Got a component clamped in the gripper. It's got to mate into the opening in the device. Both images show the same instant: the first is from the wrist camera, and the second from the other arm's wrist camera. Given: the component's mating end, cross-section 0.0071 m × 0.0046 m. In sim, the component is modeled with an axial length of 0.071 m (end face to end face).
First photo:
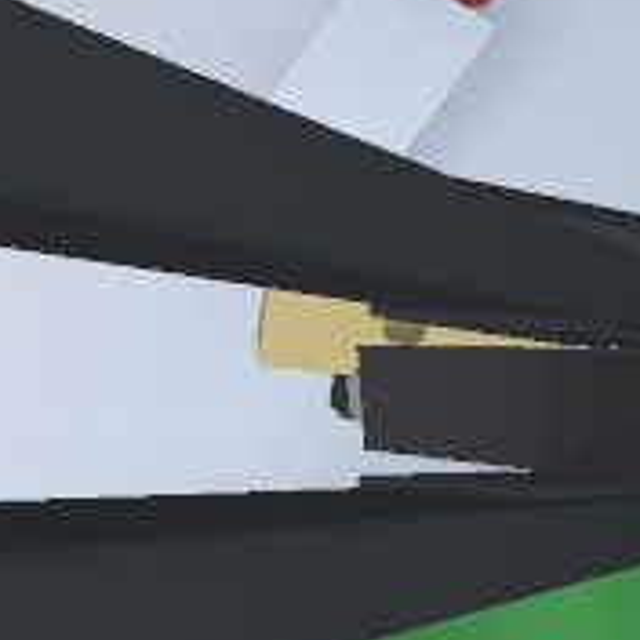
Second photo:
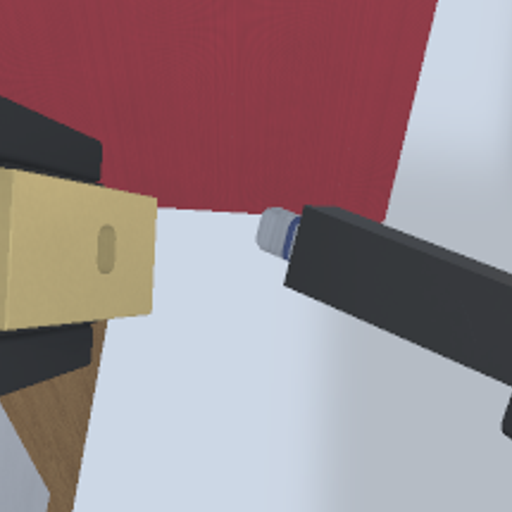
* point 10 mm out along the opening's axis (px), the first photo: [414, 338]
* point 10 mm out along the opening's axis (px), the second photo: [171, 252]
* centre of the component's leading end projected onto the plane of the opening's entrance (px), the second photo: [126, 220]

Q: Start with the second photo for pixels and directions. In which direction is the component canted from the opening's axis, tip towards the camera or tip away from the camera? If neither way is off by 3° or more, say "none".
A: away

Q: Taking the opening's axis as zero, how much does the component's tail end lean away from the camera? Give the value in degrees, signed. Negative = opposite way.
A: -17.8
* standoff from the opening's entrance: 23 mm
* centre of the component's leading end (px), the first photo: [367, 394]
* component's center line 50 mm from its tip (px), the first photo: [597, 409]
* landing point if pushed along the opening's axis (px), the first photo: [355, 345]

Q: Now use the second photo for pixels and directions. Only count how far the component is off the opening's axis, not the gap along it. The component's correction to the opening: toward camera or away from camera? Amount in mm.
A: Toward camera, 5 mm.

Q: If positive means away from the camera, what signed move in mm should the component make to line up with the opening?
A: -5 mm
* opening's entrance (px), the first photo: [406, 319]

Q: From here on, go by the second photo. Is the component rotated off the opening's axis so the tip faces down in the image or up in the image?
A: up
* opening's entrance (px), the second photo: [106, 249]

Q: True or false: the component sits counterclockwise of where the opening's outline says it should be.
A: True.

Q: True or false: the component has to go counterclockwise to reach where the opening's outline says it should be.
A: False.

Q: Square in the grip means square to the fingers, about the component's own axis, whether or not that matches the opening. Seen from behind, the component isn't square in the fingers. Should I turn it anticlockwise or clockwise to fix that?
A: clockwise
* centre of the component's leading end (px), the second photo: [266, 227]

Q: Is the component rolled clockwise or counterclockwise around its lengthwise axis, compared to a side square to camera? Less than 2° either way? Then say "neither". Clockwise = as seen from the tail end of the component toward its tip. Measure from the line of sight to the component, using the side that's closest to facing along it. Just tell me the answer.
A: counterclockwise
